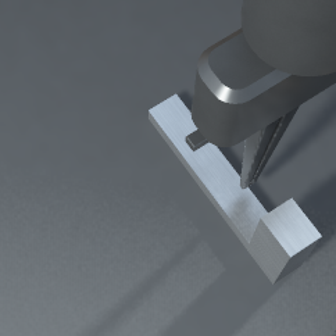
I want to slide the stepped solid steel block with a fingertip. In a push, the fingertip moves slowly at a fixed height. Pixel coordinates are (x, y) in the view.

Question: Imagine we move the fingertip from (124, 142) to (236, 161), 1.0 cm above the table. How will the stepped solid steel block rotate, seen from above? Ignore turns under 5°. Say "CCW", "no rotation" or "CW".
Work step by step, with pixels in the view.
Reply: In the view, it goes mostly right.
The center of mass is at (249, 210). Projected to the push's height, it's at (247, 215).
The push's line passes above the center of mass.
Pushing right, above the center of mass, turns it clockwise.
Answer: CW
